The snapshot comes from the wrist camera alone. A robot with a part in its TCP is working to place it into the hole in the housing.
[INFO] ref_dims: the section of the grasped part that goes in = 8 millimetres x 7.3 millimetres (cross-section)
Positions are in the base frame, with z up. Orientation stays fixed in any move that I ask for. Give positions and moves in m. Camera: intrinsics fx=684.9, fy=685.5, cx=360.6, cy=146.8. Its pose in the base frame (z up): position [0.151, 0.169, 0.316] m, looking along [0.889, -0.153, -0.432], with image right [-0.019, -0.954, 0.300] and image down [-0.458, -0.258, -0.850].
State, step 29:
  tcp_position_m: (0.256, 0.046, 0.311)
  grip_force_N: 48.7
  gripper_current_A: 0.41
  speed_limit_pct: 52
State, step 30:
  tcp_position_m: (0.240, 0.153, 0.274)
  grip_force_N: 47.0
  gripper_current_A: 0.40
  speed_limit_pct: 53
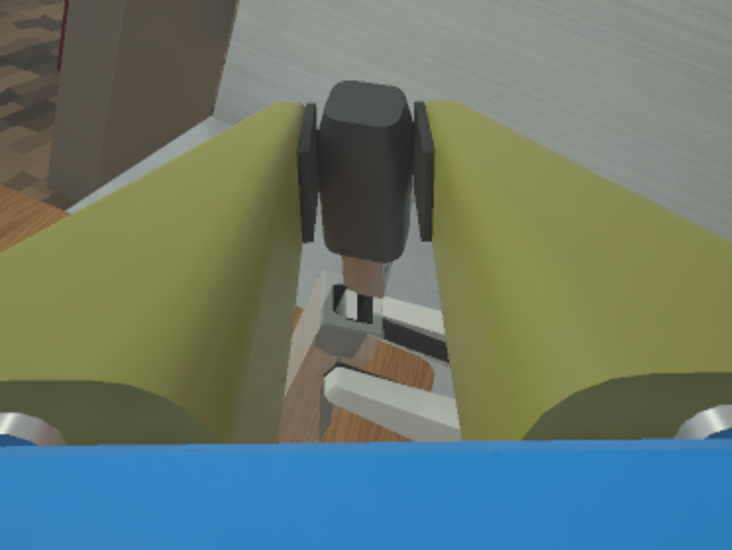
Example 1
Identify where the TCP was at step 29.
(0.256, 0.046, 0.311)
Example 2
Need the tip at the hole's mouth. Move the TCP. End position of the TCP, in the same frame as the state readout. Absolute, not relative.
(0.246, 0.152, 0.263)
